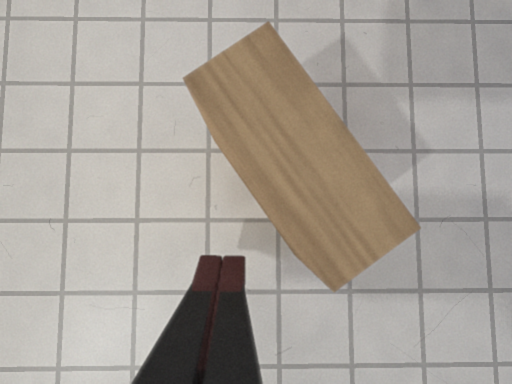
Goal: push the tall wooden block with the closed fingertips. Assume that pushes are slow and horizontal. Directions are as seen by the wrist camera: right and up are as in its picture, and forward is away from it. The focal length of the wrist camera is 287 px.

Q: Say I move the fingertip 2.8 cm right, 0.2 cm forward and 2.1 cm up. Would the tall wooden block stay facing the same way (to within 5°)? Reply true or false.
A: false

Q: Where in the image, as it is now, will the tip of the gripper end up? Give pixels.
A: (298, 211)
